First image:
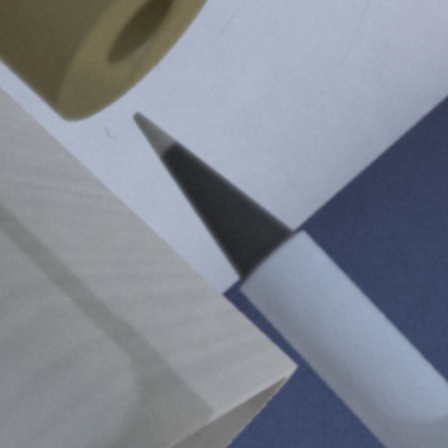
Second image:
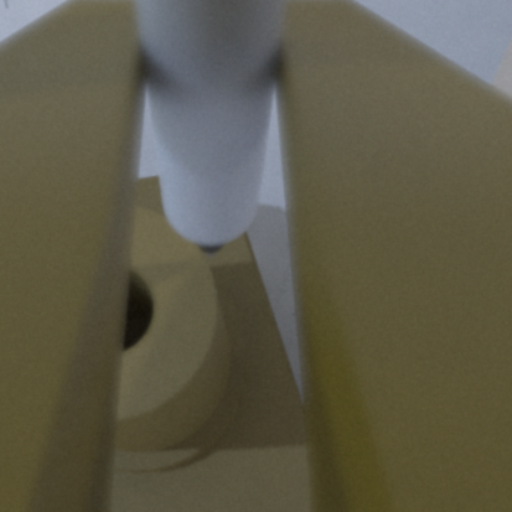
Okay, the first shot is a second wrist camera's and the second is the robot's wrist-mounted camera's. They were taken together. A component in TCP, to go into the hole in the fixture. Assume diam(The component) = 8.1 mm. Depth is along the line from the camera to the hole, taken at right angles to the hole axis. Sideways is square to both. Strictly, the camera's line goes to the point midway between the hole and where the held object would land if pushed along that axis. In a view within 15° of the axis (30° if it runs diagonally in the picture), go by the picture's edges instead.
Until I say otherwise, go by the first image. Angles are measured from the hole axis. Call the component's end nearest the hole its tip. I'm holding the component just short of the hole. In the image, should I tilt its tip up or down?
Down
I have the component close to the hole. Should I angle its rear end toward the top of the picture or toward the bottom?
Top
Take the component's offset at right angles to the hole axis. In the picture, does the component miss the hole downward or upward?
It misses downward in the picture.
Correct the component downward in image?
No
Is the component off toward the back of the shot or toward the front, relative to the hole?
Toward the back
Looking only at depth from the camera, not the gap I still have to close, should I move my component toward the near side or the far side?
Toward the near side.
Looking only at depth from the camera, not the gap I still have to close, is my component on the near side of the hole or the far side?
It's on the far side.
